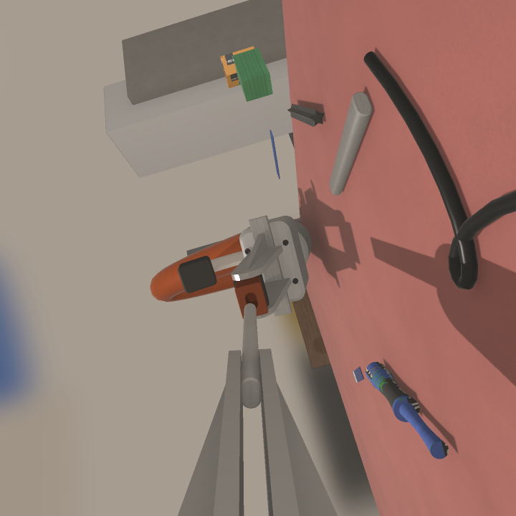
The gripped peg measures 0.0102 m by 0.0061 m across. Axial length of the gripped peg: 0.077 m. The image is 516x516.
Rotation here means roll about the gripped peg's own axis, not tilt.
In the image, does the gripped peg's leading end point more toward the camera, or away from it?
Away
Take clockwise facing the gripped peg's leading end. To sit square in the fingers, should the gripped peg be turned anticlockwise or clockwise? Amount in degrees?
0°
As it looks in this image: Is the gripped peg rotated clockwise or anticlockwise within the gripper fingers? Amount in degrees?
0°
